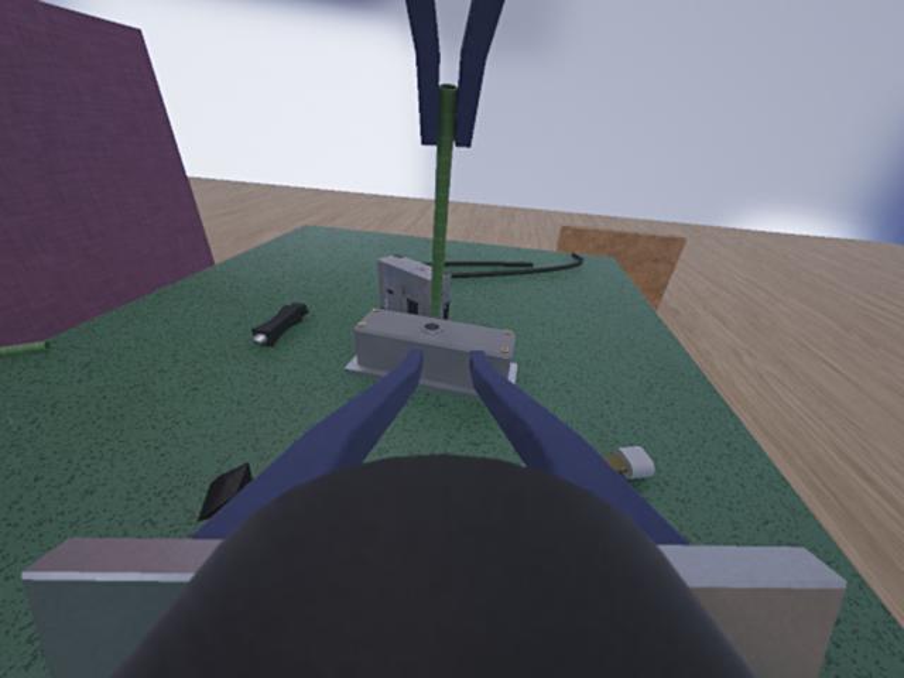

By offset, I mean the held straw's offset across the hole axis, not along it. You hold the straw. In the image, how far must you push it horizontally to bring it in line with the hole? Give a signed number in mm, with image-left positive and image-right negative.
+2.1 mm
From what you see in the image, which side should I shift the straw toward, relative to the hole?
The left
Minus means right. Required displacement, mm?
2.1 mm
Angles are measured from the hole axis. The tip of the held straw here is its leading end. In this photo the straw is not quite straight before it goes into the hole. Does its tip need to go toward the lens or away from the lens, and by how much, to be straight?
Toward the lens, 21°
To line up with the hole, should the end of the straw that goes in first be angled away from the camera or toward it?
toward
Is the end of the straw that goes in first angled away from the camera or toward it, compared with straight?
away
